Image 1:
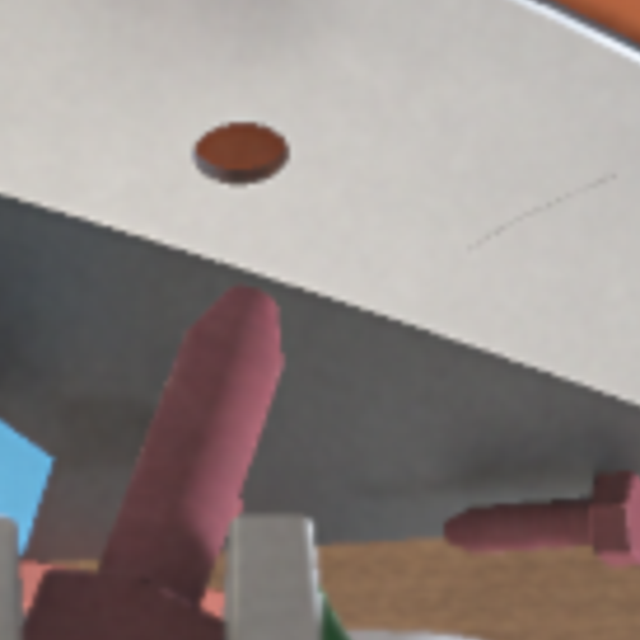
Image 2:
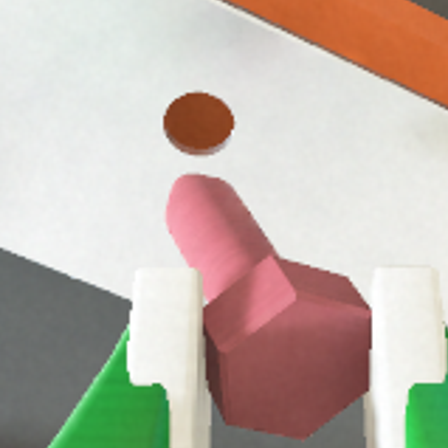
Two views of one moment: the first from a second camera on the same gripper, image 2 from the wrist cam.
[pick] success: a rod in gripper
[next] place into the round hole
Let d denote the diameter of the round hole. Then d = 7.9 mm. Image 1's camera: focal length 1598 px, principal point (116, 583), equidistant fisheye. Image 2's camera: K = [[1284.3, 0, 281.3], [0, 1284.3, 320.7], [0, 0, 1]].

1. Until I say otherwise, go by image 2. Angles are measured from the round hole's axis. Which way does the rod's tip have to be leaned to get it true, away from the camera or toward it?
Toward
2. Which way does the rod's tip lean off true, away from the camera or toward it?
Away
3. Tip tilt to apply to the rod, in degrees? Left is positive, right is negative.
-18°
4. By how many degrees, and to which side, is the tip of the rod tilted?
18° to the left
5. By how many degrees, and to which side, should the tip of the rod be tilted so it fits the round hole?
18° to the right
